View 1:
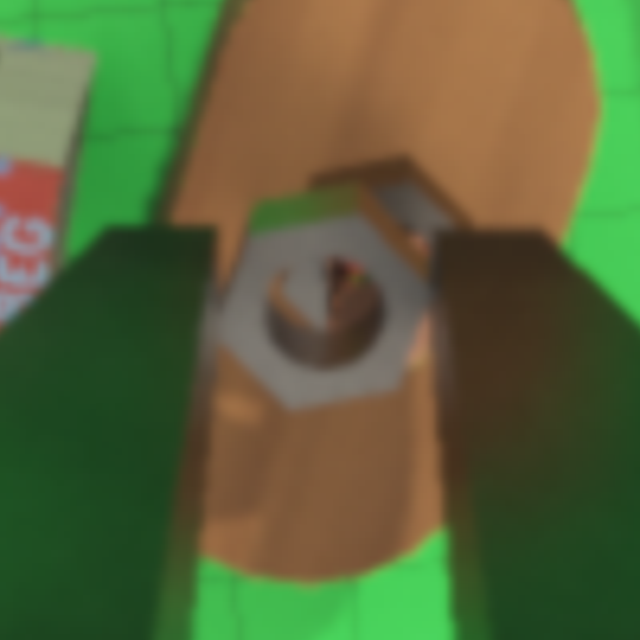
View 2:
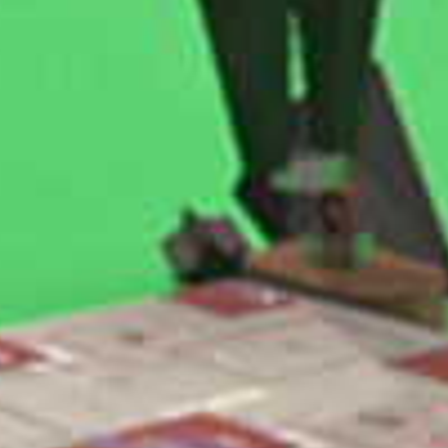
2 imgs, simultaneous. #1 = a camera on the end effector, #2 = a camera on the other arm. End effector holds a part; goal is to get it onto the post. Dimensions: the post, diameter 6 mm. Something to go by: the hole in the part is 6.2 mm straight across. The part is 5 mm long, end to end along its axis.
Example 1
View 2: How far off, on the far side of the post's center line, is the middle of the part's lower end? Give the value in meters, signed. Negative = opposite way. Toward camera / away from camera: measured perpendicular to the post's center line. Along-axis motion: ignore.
0.000
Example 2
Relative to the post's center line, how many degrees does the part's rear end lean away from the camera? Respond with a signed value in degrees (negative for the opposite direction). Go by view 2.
0
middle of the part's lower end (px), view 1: (324, 275)
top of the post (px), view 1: (382, 326)
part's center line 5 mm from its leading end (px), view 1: (324, 312)
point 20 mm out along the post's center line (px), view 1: (391, 501)
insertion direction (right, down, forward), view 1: [0.00, -0.37, 0.93]
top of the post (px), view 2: (334, 185)
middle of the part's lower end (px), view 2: (308, 186)
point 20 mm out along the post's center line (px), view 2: (330, 61)
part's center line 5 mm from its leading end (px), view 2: (307, 155)
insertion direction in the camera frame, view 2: [0.01, 0.97, 0.23]
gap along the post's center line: 0.000 m
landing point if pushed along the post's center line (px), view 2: (308, 187)
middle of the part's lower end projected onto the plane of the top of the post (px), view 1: (324, 274)
